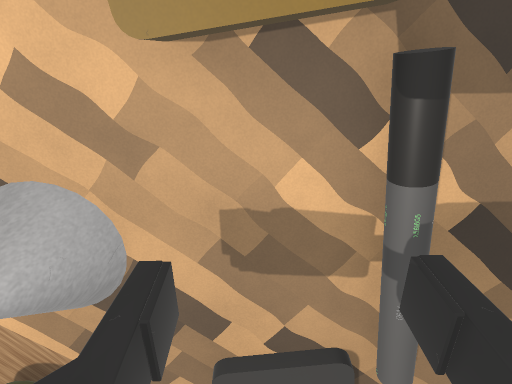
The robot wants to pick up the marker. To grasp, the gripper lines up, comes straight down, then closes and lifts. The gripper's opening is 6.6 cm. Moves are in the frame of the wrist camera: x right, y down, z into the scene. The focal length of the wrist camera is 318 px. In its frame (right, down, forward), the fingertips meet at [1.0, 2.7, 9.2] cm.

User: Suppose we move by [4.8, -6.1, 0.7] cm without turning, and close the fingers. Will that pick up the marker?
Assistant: Yes
